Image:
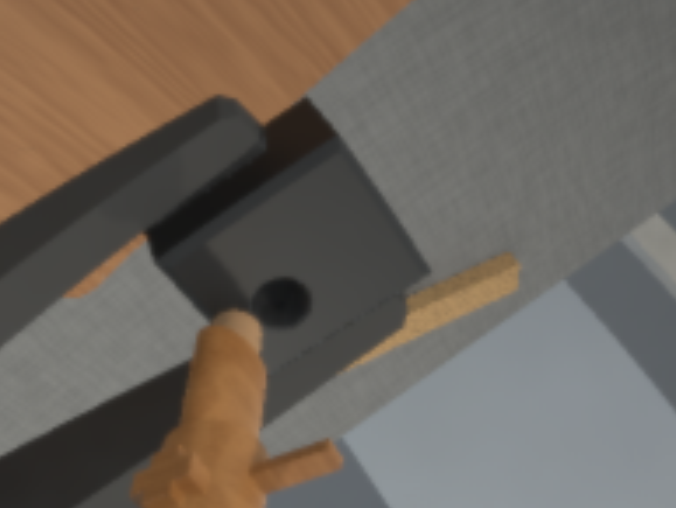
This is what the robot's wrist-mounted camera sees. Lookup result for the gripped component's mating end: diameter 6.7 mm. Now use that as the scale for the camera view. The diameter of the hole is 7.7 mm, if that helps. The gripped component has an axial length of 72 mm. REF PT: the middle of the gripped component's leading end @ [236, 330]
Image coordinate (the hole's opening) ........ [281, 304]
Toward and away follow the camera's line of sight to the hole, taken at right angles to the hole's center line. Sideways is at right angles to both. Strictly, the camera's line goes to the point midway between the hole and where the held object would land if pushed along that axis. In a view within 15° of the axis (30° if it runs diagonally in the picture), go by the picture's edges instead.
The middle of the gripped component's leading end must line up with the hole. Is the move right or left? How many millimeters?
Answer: 6.7 mm right

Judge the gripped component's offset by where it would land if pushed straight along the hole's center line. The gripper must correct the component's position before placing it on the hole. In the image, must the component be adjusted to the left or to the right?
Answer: To the right

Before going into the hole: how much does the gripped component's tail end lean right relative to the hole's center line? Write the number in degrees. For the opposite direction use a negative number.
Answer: -16.9
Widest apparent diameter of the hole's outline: 59 px
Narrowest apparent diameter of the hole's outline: 49 px
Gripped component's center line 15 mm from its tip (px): [224, 404]
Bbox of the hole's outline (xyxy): [252, 278, 309, 329]
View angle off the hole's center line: 33.0°
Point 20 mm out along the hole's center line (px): [321, 392]
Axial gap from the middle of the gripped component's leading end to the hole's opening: 1.1 mm
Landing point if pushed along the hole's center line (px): [234, 326]
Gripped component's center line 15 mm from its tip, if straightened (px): [260, 396]
